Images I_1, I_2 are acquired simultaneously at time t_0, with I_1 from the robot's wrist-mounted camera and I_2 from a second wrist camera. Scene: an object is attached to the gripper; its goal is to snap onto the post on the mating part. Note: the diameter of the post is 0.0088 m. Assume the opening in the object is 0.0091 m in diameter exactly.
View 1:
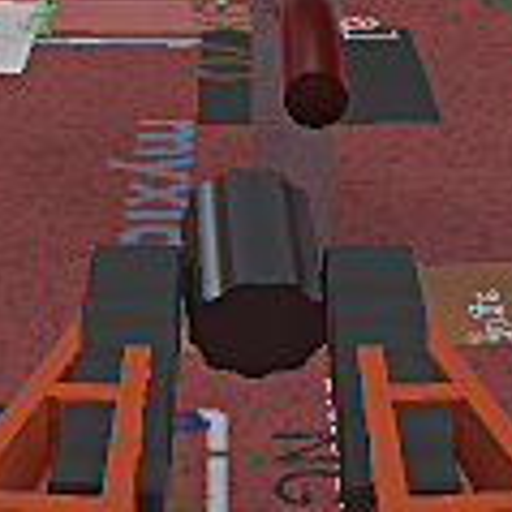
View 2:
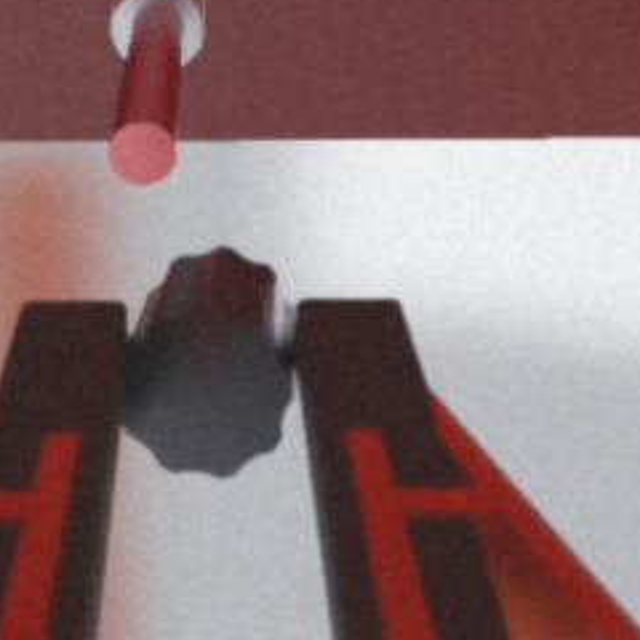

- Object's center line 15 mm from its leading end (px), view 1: (256, 301)
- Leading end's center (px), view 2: (219, 317)
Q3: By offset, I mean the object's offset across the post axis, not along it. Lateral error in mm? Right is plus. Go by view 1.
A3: -9.3 mm
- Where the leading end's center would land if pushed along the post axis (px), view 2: (215, 159)
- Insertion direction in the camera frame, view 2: [-0.01, -0.35, 0.94]
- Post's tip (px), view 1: (315, 99)
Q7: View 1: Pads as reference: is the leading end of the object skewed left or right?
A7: Left
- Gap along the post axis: 37.9 mm
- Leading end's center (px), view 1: (246, 214)
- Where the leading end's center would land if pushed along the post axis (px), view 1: (247, 94)
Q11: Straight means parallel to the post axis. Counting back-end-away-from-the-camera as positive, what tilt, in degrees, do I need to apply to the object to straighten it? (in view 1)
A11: -13 degrees
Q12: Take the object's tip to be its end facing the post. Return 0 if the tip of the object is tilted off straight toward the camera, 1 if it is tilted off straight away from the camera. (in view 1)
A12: 0
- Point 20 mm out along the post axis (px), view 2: (133, 226)
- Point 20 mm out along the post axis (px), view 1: (322, 158)
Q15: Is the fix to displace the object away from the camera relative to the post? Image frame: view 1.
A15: Yes
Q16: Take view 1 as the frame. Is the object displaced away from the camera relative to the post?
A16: No
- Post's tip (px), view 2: (142, 154)
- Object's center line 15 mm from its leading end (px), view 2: (208, 374)
